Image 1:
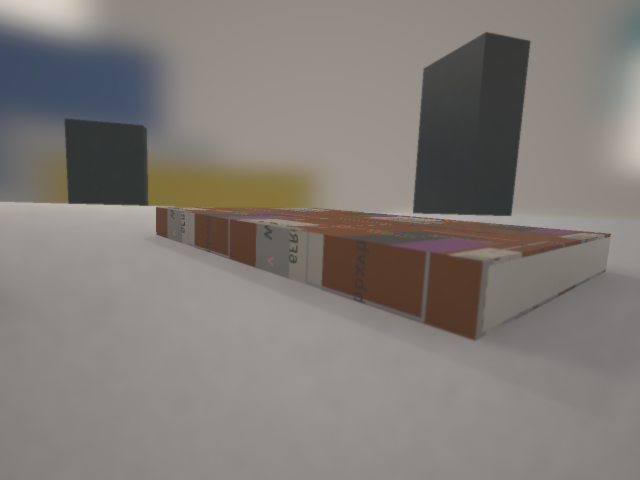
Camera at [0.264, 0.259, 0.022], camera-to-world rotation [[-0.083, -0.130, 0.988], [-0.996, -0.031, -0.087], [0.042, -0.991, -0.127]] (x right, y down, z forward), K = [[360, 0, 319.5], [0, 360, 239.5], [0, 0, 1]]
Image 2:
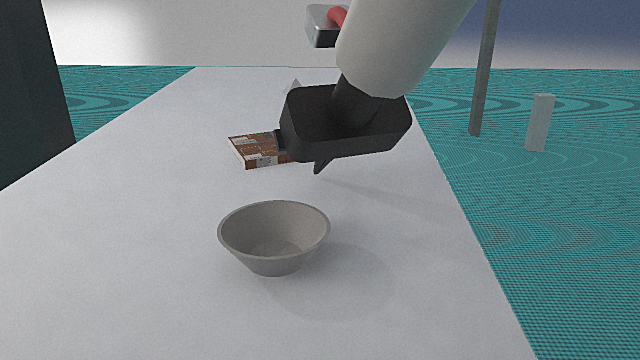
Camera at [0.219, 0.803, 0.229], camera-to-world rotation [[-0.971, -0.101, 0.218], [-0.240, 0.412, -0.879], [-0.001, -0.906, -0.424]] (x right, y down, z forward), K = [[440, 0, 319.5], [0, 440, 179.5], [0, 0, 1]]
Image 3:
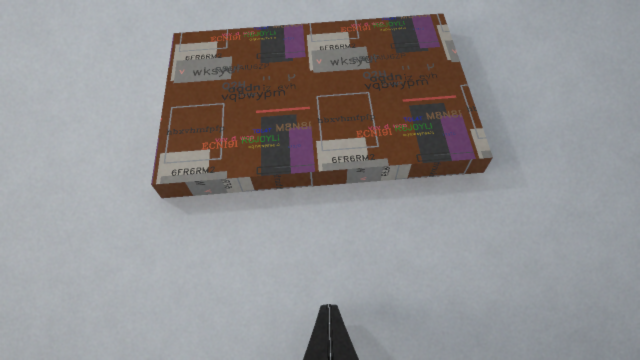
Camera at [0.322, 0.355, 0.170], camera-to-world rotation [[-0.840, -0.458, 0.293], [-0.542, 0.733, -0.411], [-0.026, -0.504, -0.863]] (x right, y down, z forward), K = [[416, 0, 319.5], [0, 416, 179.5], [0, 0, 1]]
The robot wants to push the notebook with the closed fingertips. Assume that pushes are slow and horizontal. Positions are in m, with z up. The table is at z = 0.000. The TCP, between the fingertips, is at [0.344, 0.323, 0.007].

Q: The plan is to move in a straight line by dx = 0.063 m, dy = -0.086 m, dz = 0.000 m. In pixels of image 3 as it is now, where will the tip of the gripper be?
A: [314, 97]

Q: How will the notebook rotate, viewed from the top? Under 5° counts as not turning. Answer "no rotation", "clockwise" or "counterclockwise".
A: no rotation
